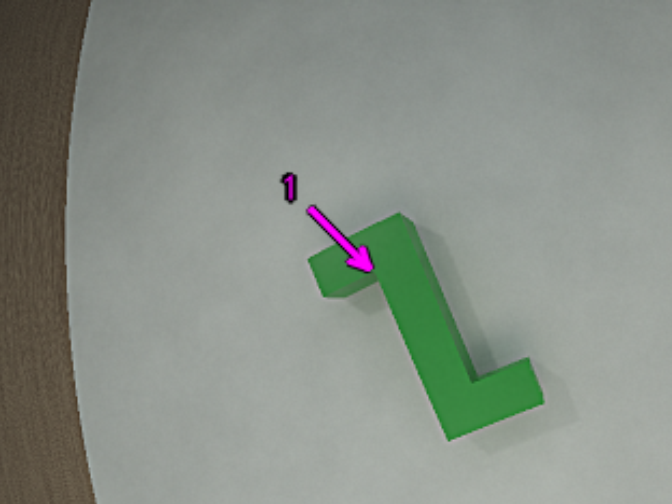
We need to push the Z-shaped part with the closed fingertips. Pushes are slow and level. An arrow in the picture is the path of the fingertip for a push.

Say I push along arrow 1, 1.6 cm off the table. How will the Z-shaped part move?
It slides along with almost no turn.
